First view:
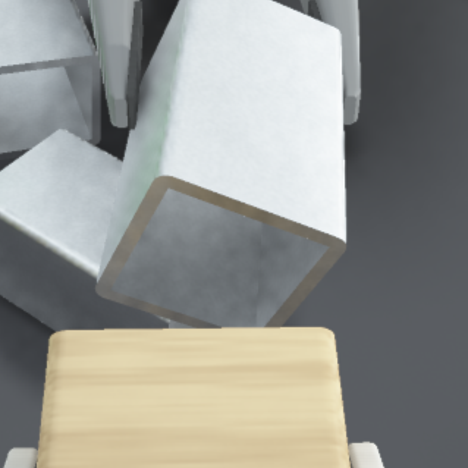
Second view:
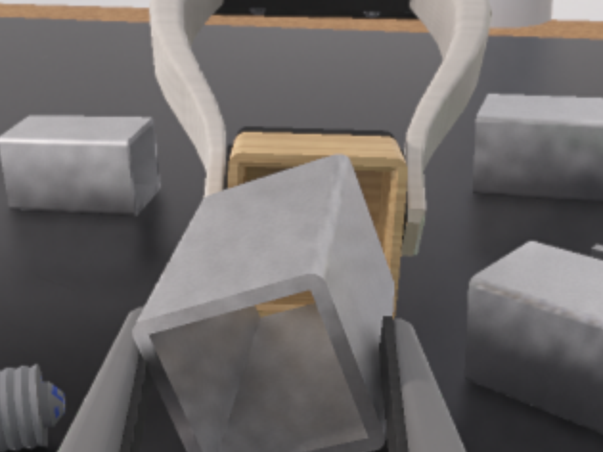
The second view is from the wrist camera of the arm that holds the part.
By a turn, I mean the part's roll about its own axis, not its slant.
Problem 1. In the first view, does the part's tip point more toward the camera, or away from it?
Toward

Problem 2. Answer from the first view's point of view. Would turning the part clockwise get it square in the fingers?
No
